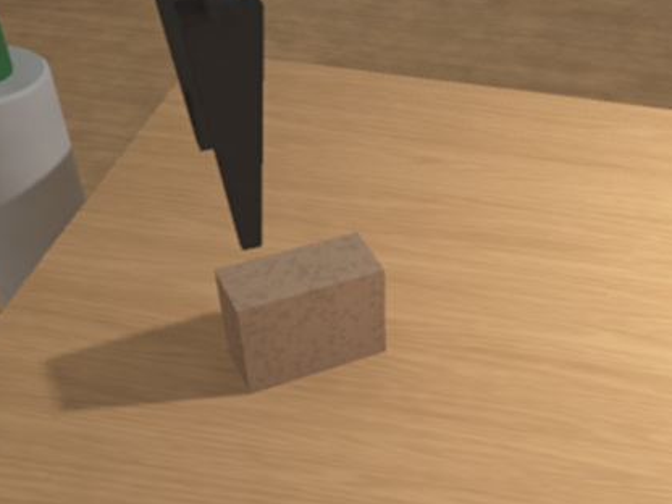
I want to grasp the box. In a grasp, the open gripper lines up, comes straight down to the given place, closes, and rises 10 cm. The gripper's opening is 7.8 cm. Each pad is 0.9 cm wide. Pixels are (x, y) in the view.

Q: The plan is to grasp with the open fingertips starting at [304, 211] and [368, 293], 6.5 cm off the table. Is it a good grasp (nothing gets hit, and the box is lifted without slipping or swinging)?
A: No.
